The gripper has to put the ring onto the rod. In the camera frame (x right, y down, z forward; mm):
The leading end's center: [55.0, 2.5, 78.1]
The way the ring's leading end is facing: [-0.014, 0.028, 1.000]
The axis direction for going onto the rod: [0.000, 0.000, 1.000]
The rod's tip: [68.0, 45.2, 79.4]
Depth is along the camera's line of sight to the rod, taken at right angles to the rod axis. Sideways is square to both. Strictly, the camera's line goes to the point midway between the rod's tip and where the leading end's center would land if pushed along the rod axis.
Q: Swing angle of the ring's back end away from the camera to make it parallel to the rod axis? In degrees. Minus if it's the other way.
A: 0
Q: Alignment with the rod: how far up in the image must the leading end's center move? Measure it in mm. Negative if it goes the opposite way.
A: -35
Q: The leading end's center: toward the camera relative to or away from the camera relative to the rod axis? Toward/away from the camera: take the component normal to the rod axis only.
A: toward
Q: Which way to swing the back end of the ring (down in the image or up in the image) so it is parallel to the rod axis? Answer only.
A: down
